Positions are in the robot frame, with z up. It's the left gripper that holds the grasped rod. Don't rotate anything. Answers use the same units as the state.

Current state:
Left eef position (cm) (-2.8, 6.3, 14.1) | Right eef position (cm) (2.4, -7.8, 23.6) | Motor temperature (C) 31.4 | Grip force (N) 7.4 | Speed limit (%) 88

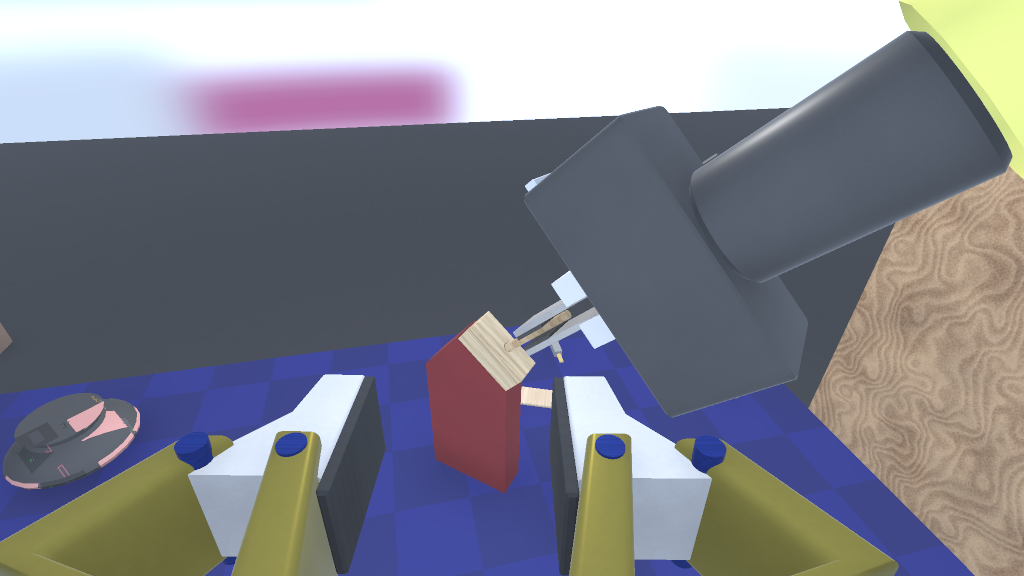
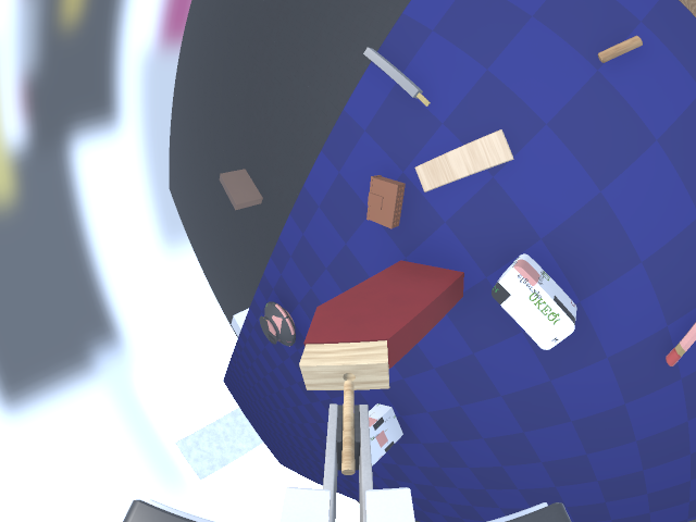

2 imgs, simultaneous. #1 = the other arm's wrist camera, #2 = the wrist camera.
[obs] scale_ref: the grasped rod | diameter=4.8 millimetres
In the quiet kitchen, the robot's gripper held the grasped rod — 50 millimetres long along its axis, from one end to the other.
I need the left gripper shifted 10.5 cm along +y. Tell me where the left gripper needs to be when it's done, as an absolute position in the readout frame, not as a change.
(-2.8, 16.8, 14.1)
